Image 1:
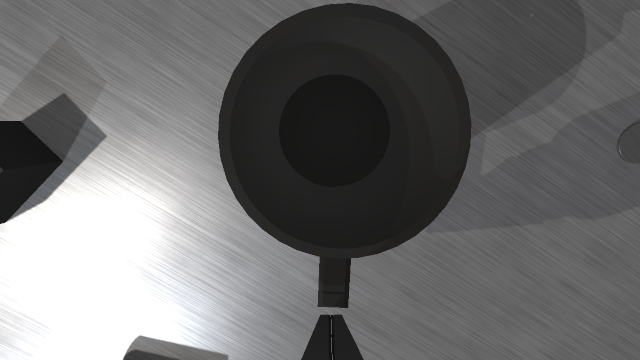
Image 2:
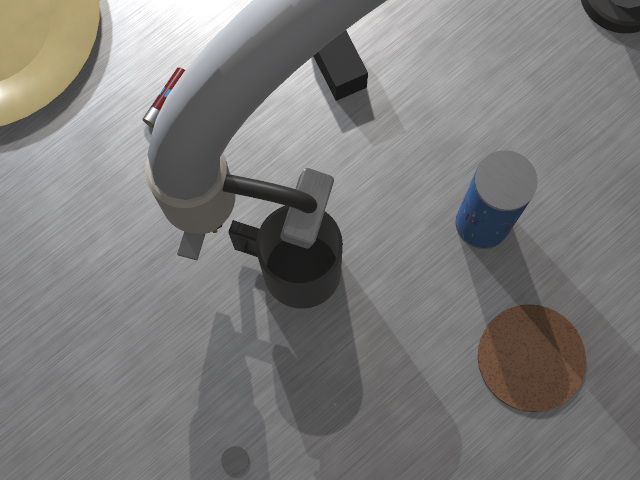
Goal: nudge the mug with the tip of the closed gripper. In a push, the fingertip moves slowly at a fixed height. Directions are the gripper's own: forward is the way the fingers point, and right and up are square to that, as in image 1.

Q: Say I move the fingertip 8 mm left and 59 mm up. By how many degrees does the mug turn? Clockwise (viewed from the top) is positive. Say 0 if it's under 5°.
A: 8

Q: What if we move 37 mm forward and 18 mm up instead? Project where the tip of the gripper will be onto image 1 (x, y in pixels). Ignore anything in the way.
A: [329, 254]

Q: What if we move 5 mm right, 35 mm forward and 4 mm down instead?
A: [339, 290]
